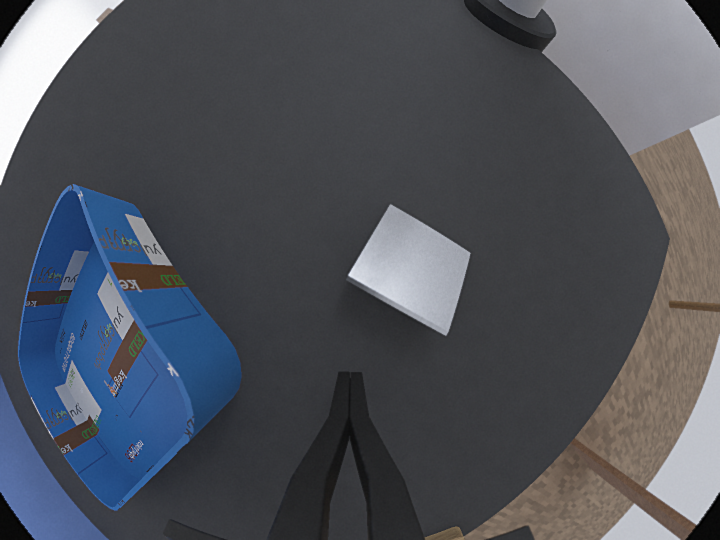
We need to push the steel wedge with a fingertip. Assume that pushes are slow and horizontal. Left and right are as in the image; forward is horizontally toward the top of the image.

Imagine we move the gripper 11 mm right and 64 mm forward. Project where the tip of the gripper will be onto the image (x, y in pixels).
[375, 242]

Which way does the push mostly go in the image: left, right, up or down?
up

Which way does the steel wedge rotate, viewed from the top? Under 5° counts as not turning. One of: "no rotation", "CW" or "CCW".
CW
